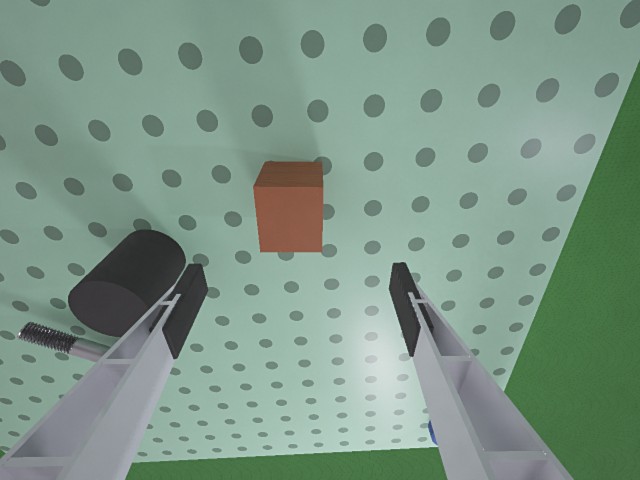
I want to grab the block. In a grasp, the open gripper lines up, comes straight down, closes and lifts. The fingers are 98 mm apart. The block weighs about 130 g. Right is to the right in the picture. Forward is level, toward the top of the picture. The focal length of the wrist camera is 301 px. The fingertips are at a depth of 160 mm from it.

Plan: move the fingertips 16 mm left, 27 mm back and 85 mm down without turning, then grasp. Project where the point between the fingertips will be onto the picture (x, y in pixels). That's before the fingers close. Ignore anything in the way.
(285, 237)

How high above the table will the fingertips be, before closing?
35 mm

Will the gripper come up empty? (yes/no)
no
